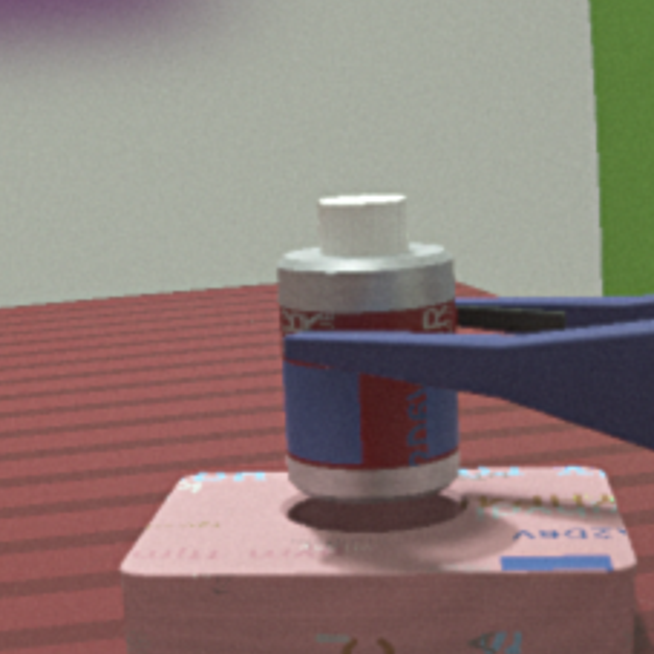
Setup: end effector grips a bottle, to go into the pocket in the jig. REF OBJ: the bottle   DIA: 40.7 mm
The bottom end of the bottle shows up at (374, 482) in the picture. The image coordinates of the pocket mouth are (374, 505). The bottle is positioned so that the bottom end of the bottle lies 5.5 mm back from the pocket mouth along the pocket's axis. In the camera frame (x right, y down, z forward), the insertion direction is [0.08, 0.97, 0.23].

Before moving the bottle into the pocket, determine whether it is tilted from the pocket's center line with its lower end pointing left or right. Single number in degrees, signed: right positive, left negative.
0

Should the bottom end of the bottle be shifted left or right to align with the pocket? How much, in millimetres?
0.2 mm left

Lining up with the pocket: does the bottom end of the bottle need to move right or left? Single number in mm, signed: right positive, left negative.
-0.2

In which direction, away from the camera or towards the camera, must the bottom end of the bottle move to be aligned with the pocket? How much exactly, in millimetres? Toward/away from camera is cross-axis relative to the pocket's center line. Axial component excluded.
Can't tell exactly from this view: probably between 6.0 mm towards and 5.0 mm away. A closer look or another angle would help.

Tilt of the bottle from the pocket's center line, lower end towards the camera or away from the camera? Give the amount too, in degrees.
0°

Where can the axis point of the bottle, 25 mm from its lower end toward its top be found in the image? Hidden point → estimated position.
(370, 378)

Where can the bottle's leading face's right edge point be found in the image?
(451, 479)

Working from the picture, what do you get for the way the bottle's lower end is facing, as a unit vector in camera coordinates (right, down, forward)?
[0.08, 0.97, 0.23]

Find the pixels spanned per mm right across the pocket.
4.2

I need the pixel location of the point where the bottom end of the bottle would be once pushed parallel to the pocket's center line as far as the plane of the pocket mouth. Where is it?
(374, 504)
